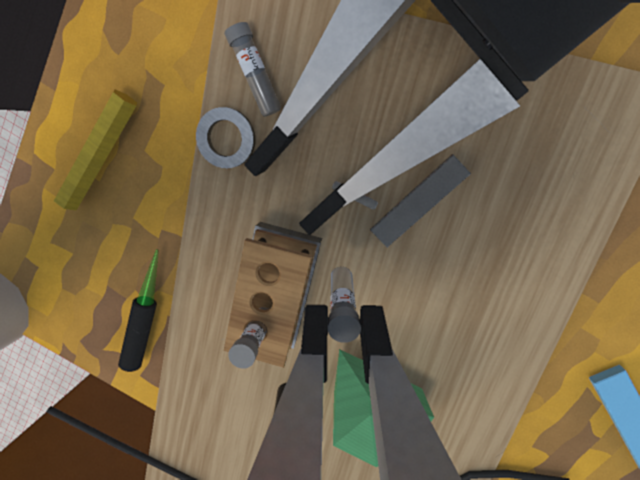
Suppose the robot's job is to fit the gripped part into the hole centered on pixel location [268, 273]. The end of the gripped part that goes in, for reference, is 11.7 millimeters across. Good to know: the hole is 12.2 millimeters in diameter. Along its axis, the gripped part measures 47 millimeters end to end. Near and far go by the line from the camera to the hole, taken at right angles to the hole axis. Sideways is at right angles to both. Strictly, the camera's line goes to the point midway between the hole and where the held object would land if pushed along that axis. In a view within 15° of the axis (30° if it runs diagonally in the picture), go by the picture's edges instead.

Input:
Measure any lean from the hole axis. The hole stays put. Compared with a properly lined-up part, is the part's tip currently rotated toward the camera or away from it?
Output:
The tip is rotated 5° toward the camera.

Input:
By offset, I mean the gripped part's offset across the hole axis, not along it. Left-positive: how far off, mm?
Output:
-37 mm

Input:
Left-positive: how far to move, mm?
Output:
37 mm

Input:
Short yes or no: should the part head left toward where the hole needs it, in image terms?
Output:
Yes

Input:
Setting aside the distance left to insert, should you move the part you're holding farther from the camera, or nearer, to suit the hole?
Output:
Farther

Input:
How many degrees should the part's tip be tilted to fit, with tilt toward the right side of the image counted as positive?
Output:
8°

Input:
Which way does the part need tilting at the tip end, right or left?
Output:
Right

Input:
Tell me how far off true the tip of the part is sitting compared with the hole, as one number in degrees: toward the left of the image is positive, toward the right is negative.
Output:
8°
